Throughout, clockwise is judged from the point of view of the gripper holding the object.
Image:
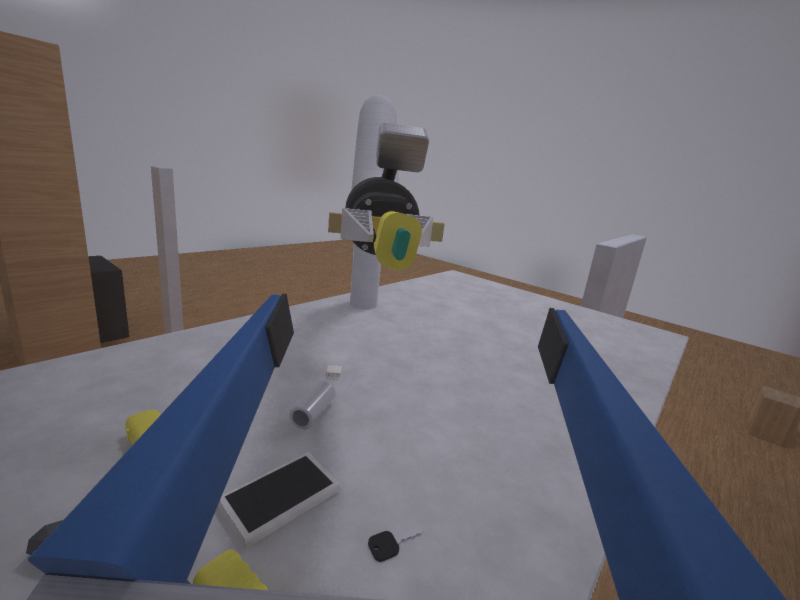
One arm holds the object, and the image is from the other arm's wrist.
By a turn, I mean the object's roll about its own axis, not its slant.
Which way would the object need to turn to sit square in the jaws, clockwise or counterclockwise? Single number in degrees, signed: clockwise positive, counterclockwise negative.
10
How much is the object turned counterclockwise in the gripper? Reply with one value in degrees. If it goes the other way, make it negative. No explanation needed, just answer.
10
